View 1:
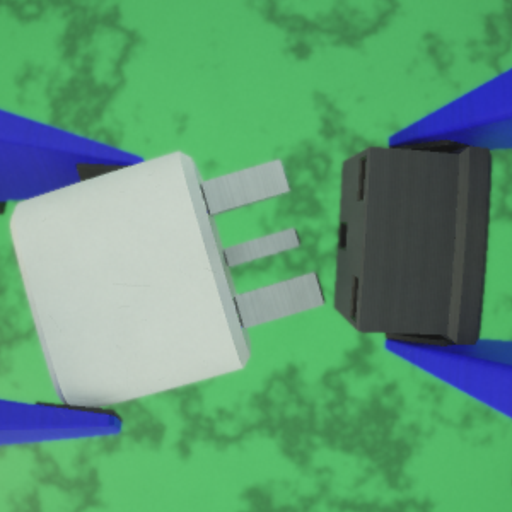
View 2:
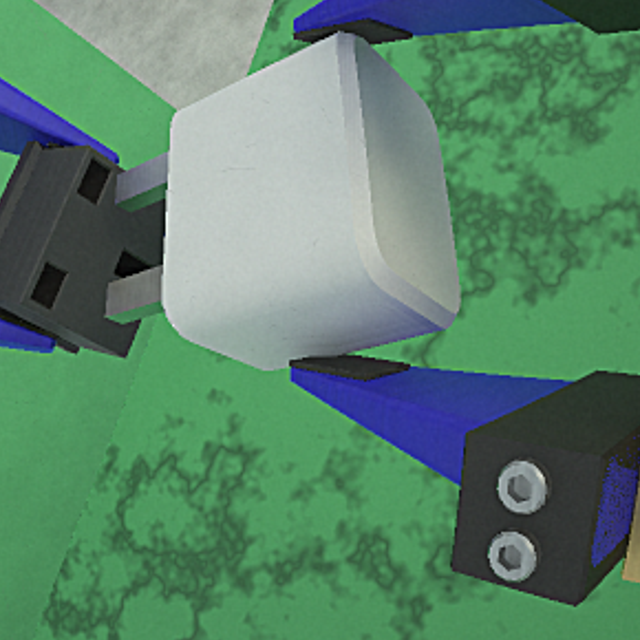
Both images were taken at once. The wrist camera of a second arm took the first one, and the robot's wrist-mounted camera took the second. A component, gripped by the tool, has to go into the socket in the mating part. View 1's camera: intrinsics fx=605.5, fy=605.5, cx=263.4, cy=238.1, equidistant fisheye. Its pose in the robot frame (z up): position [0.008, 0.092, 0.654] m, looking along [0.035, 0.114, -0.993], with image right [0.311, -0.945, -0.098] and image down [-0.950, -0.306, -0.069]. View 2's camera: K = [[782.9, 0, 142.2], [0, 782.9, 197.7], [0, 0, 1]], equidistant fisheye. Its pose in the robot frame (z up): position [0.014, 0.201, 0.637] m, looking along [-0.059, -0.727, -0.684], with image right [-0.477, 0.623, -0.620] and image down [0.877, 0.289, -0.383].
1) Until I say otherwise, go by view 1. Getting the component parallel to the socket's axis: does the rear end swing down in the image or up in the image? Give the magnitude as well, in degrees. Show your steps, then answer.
Tip at (300, 234)
50 mm back along its center line: (70, 303)
If it were straight, that would be at (59, 221)
The difference has a component of 81.3 px down in the image
At about 4.79 px/mm, that's 81.3 / 4.79 = 17.0 mm
Its rear end leans asin(17.0 / 50) = 20° that way, so its tip points up in the image
=> 20 degrees up
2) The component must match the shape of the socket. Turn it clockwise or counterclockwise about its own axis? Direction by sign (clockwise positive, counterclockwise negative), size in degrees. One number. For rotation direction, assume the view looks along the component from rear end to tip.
6
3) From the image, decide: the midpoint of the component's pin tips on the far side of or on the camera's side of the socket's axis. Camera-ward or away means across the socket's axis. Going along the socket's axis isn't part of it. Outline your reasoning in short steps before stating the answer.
View 1: tip at (300, 234), socket at (348, 236)
View 2: tip at (153, 265), socket at (108, 254)
Let g be the gap along the axis, d the offset away from view 1's camera, and s the offset downward in view 1
s ≈ 0.2 mm
In view 1 it looks 9.9 mm out along the axis: 0.98 g + 0.18 d = 9.9
In view 2 it looks 8.6 mm out along the axis: 0.6 g + 0.75 d + 0.28 s = 8.6
Solving: g = 9.4 mm, d = 3.9 mm
=> Far side
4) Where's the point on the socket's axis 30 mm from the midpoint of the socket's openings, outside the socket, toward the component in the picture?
(197, 228)
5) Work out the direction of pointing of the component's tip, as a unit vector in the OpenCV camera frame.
[0.96, -0.29, 0.03]
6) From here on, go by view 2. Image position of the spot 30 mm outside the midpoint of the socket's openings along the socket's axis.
(217, 264)
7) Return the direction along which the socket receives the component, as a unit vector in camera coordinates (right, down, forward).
[-0.63, 0.01, 0.78]
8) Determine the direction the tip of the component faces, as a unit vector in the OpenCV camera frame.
[-0.71, 0.30, 0.63]
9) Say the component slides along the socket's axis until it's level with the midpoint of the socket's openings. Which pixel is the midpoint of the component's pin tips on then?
(123, 262)
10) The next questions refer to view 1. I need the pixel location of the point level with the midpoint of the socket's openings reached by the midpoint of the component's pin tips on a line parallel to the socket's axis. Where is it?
(345, 237)
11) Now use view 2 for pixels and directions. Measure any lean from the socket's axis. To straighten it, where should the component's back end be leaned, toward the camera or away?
It should be leaned toward the camera.
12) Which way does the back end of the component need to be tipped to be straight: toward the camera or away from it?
The back end needs to be tipped toward the camera.
